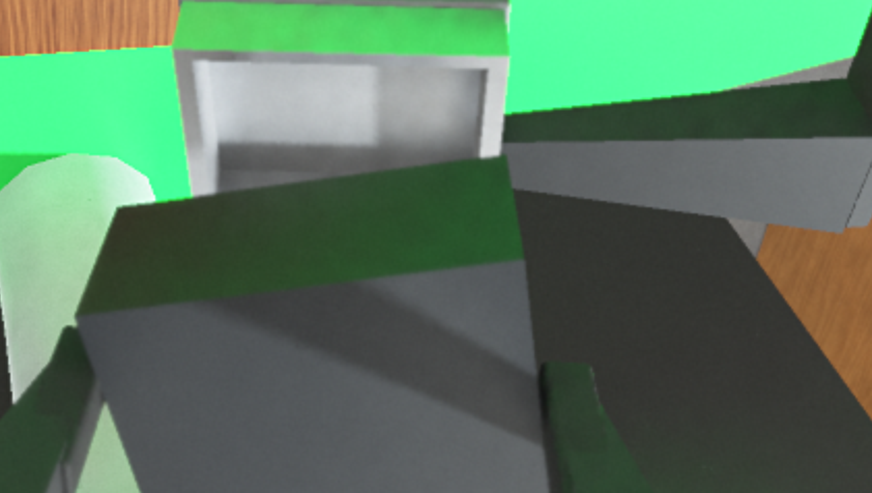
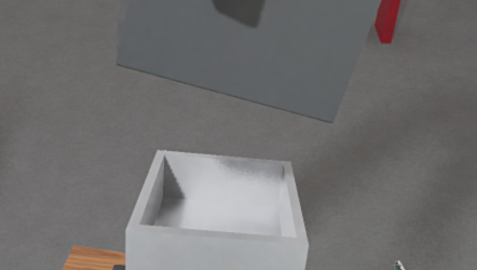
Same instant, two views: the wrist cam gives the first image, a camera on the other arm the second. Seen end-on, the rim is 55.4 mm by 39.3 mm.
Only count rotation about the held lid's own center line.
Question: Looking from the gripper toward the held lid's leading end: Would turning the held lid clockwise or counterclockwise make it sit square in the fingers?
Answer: clockwise
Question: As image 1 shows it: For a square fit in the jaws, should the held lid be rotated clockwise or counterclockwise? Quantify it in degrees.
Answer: 13.9° clockwise
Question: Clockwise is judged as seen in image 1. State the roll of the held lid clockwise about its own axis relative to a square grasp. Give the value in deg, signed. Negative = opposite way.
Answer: -13.9
